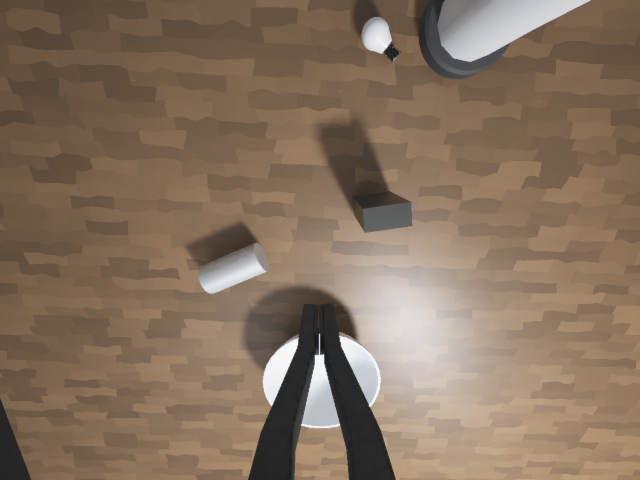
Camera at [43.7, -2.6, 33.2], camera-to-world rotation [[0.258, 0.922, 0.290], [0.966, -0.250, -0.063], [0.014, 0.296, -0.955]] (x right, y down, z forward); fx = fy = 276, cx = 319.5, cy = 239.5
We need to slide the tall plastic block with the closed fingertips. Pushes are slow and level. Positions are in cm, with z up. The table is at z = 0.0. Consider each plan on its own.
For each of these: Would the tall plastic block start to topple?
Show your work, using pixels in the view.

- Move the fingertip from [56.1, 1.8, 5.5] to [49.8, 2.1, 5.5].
Center of mass: [378, 209]
Path: [385, 259] to [376, 203]
The push is 5.5 cm up, and the edge of the base is 1.2 cm past the center of mass.
Tipping takes table friction over about 0.2, and most tables have more.
Answer: Yes.

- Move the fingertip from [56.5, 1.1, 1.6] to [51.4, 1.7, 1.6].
Center of mass: [378, 209]
Path: [372, 253] to [368, 211]
The push is 1.6 cm up, and the edge of the base is 1.3 cm past the center of mass.
Tipping takes table friction over about 0.8, and most tables have less.
Answer: No.
